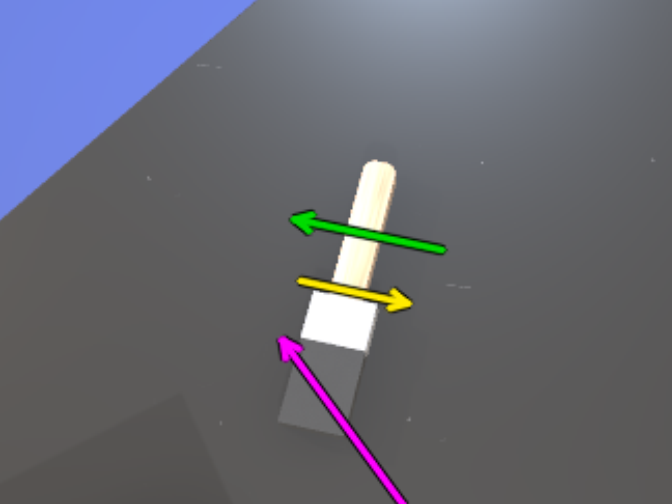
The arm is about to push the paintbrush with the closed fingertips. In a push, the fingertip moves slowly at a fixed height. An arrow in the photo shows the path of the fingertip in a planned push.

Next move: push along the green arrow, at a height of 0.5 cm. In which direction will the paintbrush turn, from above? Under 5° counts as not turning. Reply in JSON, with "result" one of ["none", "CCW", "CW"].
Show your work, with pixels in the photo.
The push goes from (442, 249) to (294, 219).
In the photo, it goes mostly left.
The center of mass is at (344, 308).
The push's line passes above the center of mass.
Pushing left, above the center of mass, turns it counterclockwise.
Answer: {"result": "CCW"}
